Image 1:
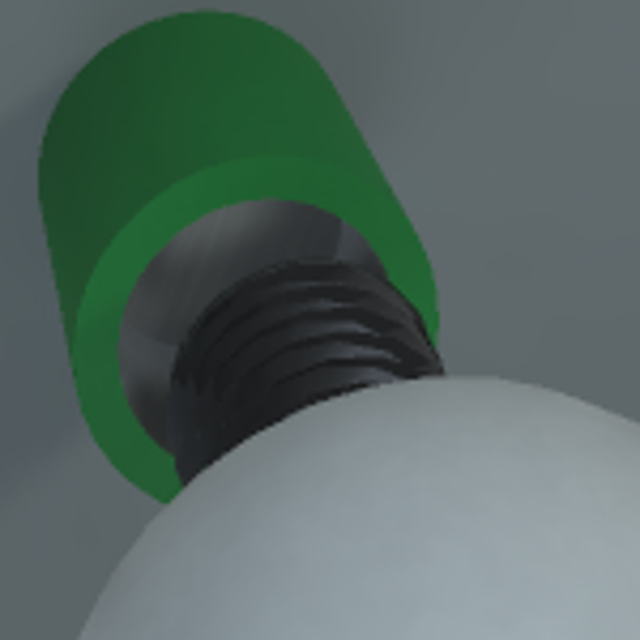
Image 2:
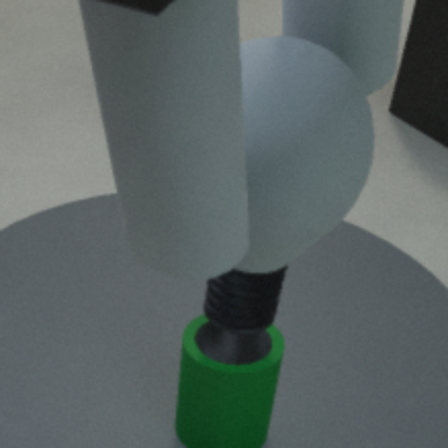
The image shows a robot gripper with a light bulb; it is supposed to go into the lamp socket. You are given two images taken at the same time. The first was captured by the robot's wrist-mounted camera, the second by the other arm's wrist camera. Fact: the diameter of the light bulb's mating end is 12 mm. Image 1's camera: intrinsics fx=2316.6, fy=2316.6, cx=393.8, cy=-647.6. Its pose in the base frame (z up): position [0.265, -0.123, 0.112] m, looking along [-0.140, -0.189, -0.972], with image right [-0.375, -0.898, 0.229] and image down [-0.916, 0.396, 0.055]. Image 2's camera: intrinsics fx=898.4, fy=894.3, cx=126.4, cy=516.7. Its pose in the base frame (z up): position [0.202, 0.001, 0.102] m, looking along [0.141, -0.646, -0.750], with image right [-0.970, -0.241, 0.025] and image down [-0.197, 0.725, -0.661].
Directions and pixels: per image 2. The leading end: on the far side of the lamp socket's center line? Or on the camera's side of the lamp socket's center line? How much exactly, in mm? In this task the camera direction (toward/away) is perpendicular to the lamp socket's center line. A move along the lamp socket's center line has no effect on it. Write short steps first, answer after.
Image 2: leading end at (238, 313), lamp socket at (233, 340)
Image 1: leading end at (299, 382), lamp socket at (259, 337)
Let g be the gap along the axis, d the offset away from image 2's camera, and s the offset to the right in image 2
s ≈ 0.3 mm
In image 2 it looks 4.3 mm out along the axis: 0.8 g + 0.6 d = 4.3
In image 1 it looks 0.9 mm across the axis (right is positive): 0.99 d + 0.14 s = 0.9
Solving: g = 4.7 mm, d = 0.9 mm
So: far side, 0.9 mm
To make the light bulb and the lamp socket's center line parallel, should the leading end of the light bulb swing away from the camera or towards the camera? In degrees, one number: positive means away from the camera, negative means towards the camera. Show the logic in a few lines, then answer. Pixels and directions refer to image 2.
Leading end at (238, 313)
30 mm back along its center line: (273, 134)
If it were straight, that would be at (265, 130)
The difference has a component of 2.9 px towards the camera
At about 3.38 px/mm, that's 2.9 / 3.38 = 0.9 mm
Its back end leans asin(0.9 / 30) = 2° that way, so its leading end points away from the camera
So: -2
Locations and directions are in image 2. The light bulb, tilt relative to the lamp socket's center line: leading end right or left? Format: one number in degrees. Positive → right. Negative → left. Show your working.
Leading end at (238, 313)
30 mm back along its center line: (273, 134)
If it were straight, that would be at (265, 130)
The difference has a component of 8.9 px right
At about 7.43 px/mm, that's 8.9 / 7.43 = 1.2 mm
Its back end leans asin(1.2 / 30) = 2° that way, so its leading end points left
So: -2
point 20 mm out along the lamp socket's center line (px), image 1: (352, 592)
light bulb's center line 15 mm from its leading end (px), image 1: (372, 598)
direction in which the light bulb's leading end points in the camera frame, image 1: [-0.22, -0.10, 0.97]
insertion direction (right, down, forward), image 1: [-0.23, -0.06, 0.97]
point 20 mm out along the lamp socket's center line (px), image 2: (248, 231)
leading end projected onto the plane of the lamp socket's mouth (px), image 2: (235, 337)
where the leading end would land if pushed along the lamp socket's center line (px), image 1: (279, 331)
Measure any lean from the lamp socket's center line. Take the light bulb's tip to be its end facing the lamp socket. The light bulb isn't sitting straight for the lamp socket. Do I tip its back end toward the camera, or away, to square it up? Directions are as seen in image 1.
Toward
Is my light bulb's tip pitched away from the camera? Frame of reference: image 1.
No.
